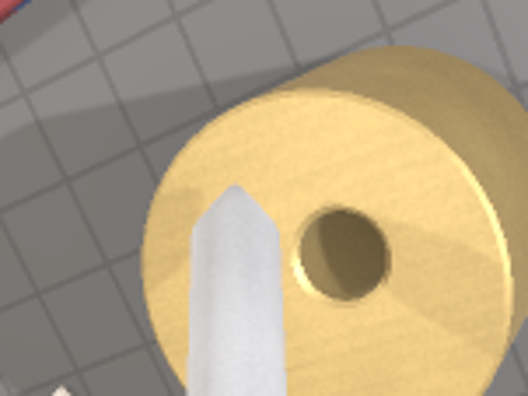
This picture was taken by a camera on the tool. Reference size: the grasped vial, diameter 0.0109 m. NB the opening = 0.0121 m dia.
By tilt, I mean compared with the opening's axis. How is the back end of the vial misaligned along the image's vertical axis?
Tilted down
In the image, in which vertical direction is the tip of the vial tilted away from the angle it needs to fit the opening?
Up
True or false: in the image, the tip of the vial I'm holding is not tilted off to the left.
False
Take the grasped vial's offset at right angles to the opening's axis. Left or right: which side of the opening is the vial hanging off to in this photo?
left
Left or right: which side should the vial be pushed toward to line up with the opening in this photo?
right
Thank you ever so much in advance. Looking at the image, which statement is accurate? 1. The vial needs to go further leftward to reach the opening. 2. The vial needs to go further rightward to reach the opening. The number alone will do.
2
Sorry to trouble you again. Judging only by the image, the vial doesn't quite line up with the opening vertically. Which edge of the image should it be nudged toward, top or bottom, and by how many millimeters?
Bottom, 9 mm
